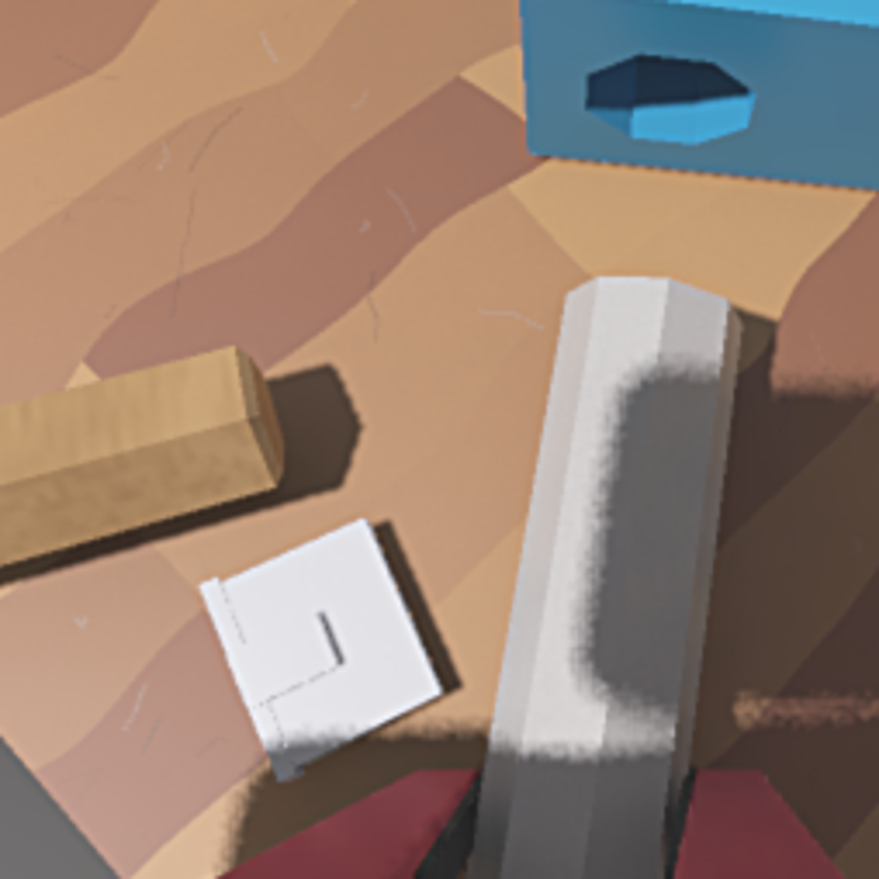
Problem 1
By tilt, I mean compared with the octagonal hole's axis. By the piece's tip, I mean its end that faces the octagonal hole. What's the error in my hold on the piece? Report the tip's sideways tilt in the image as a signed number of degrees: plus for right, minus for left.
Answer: 4°

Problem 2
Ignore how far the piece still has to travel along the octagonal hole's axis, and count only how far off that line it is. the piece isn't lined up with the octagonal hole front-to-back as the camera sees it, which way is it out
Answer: back, away from the camera
